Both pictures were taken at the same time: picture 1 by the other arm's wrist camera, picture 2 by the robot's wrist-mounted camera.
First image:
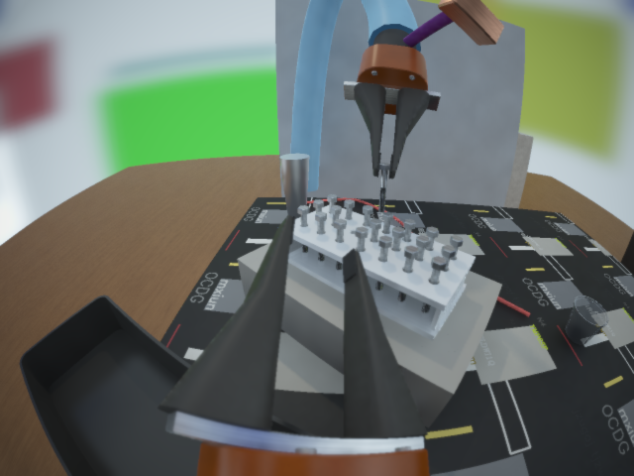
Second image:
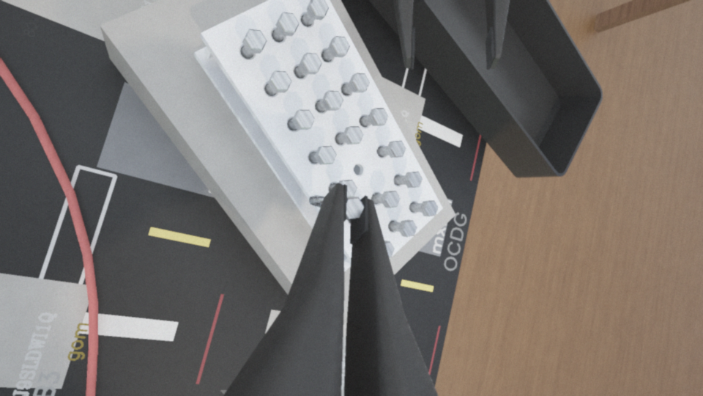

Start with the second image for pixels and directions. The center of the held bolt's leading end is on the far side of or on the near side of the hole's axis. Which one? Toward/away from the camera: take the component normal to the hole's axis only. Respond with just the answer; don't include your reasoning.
Near side
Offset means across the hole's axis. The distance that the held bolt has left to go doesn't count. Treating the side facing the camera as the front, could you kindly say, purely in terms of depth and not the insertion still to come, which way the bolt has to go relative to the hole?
Toward the back
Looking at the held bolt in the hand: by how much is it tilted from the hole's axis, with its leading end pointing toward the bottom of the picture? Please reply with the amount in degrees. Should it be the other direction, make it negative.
-3
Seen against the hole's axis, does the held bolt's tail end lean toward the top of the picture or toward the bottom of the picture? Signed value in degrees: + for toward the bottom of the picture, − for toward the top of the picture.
3
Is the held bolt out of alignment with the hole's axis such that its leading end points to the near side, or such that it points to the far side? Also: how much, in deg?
Far side, 1°
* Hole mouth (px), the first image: [354, 232]
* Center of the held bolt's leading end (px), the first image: [381, 211]
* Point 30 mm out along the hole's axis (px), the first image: [356, 193]
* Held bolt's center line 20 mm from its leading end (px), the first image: [383, 187]
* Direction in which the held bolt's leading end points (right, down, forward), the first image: [0.00, 0.90, 0.44]
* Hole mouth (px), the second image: [359, 169]
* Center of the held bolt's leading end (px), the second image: [313, 200]
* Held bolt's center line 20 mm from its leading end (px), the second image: [332, 204]
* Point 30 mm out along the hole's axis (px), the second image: [394, 166]
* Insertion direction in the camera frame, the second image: [-0.47, -0.02, 0.88]
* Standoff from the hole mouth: 8 mm
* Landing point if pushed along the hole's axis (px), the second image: [307, 199]
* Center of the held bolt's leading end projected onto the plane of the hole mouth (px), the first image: [380, 220]
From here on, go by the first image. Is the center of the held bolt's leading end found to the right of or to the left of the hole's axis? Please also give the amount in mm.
Right, 20 mm
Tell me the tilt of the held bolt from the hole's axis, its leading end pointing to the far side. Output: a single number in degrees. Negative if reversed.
-3
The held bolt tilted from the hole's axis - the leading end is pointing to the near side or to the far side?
Near side
